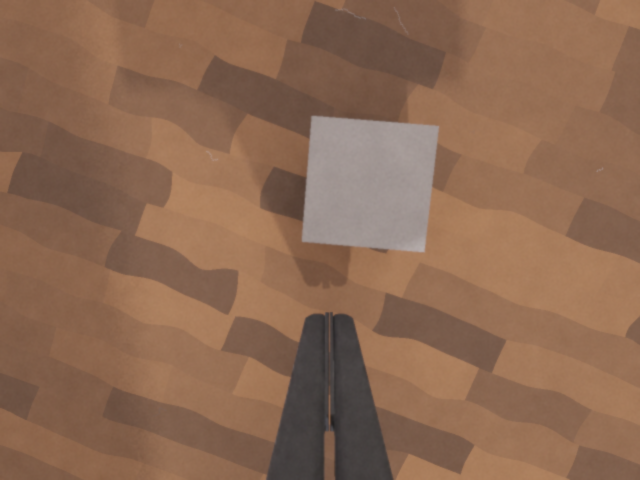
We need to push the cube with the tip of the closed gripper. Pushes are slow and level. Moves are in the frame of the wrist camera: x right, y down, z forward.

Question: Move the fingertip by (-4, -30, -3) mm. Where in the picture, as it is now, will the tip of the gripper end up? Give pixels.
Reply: (316, 222)

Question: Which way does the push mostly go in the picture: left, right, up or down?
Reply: up

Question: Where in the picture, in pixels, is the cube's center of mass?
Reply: (362, 188)

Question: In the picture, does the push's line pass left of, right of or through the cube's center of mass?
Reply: Left of it

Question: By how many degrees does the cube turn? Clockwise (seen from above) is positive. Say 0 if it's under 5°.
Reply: 15

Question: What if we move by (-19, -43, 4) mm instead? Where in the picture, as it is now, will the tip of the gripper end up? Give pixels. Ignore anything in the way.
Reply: (268, 183)
